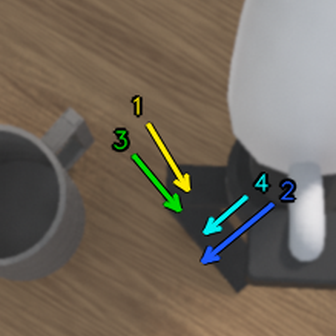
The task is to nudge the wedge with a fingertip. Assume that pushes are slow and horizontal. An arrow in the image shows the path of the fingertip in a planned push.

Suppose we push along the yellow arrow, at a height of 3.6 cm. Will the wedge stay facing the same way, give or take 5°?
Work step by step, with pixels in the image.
The push goes from (148, 125) to (187, 189).
In the image, it goes mostly down.
The center of mass is at (205, 223). Projected to the push's height, it's at (204, 218).
The push's line passes through the center of mass.
Pushing down, through the center of mass, slides it with almost no turn.
Answer: Yes
